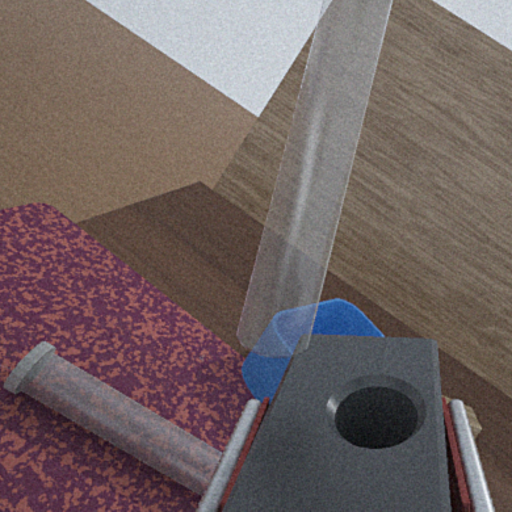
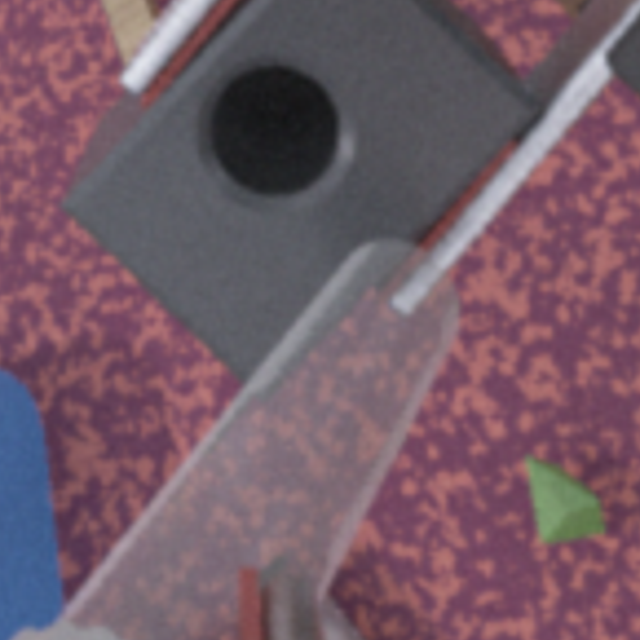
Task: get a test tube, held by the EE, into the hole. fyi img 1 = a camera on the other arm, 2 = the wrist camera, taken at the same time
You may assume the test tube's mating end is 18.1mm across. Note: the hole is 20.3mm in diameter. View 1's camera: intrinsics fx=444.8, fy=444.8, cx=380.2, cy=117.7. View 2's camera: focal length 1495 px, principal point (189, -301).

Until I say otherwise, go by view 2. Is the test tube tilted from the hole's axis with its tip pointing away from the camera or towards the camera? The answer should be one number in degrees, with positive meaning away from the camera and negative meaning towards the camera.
3

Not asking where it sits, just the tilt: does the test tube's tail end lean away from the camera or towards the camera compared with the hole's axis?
towards

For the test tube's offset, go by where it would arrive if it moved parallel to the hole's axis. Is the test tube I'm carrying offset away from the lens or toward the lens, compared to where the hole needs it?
It's offset away from the lens.

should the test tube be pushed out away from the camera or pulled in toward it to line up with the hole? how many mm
pulled in toward the camera, 22.1 mm

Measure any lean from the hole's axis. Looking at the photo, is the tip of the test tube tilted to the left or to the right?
To the right.

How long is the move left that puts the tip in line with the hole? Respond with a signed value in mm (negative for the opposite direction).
14.8

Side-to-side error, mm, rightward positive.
14.8 mm
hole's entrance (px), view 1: (376, 407)
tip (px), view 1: (272, 342)
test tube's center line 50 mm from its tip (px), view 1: (320, 148)
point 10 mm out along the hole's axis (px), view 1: (375, 368)
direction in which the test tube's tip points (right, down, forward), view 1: [-0.23, 0.97, -0.09]
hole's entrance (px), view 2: (275, 134)
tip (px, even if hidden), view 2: (398, 302)
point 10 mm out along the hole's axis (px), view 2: (275, 152)
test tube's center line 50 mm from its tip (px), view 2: (299, 455)
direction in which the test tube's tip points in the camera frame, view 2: [0.35, 0.04, 0.94]
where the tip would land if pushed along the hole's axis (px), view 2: (390, 268)
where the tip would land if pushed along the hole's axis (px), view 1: (273, 394)
